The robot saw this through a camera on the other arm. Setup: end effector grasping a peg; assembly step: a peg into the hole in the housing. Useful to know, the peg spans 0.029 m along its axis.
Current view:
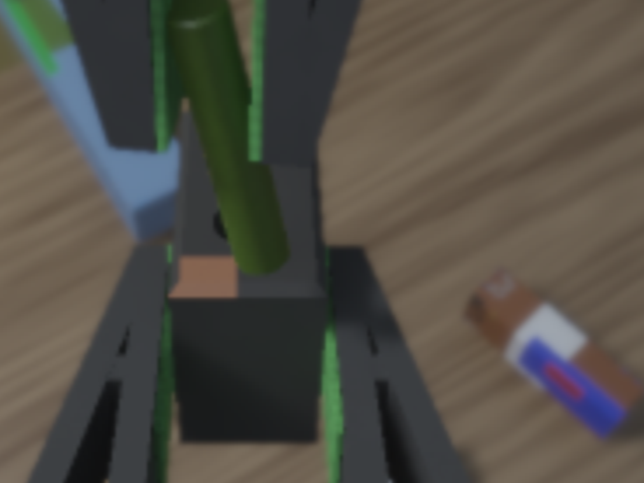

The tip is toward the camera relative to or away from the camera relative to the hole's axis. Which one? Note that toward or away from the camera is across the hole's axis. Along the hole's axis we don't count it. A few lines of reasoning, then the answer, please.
Tip at x=263, y=256, hole at x=242, y=222
Gap along the axis ≈ 7.3 mm
Pushed straight in, it lands at x=262, y=307
Its miss has a component of 84.9 px toward the camera
Scale that way ≈ 6.91 px/mm
Offset = 84.9 / 6.91 = 12.3 mm
=> Toward
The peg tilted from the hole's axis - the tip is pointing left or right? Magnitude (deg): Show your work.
Tip at x=263, y=256
20 mm back along its center line: x=219, y=95
If it were straight, that would be at x=265, y=89
The difference has a component of 45.5 px left
At about 11.99 px/mm, that's 45.5 / 11.99 = 3.8 mm
Its tail end leans asin(3.8 / 20) = 11° that way, so its tip points right
=> Right, 11°
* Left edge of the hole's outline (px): x=212, y=222
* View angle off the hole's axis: 46°
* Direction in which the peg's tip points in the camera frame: [0.19, 0.70, 0.69]
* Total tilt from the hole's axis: 11°
